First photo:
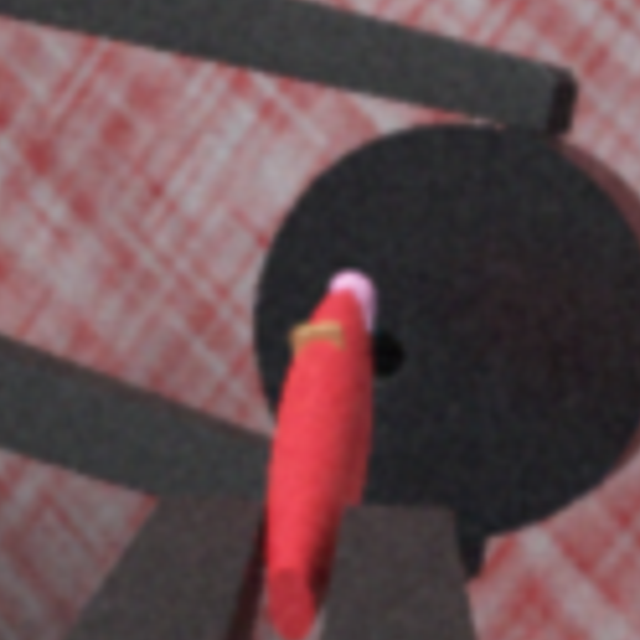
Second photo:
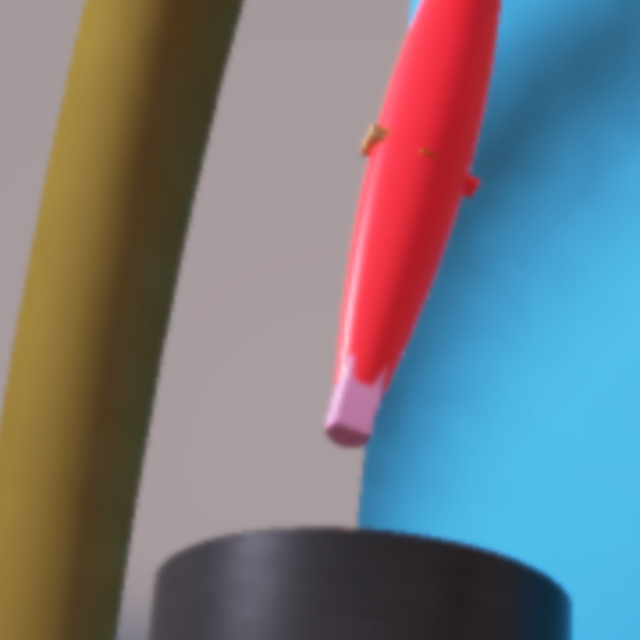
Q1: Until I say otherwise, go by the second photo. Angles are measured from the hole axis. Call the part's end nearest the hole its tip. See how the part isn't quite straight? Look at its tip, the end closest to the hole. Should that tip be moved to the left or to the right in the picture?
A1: Right
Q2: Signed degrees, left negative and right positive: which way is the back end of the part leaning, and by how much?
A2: +8.2°
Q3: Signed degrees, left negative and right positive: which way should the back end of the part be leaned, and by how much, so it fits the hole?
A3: -8.2°
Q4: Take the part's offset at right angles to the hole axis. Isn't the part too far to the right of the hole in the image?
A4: No
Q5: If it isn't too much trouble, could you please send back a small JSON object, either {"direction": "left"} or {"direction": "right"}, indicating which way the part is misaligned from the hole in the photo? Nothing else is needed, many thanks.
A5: {"direction": "left"}
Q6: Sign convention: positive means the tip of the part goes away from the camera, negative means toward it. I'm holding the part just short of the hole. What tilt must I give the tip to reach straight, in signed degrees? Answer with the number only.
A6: 14.1
